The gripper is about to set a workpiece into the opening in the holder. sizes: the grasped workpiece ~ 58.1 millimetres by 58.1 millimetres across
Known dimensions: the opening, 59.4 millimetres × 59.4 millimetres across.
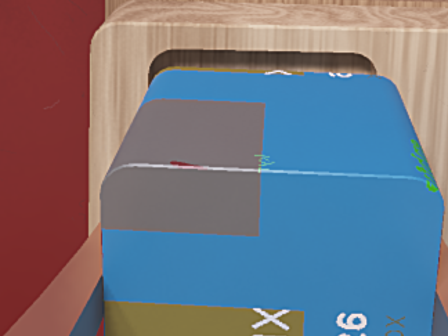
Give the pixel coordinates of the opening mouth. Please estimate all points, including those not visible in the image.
(260, 161)
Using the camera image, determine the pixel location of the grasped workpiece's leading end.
(271, 182)
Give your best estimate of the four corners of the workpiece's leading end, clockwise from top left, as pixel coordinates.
(150, 64), (402, 75), (384, 292), (152, 281)
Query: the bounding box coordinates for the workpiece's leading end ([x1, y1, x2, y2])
[150, 64, 402, 292]
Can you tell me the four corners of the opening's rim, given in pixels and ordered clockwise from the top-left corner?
(148, 48), (378, 53), (366, 267), (144, 267)
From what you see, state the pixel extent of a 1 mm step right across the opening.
3.8
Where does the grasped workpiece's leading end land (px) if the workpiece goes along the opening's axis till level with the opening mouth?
(267, 157)
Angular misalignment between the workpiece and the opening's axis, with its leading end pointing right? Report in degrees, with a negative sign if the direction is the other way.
+6
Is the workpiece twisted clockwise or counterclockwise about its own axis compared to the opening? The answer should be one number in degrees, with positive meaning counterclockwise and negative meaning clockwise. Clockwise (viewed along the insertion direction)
+1
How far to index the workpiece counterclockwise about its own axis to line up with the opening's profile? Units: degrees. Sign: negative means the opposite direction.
-1
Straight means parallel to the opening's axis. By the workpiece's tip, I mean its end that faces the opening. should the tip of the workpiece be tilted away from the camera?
yes
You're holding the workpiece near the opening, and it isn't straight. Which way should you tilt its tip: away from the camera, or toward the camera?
away
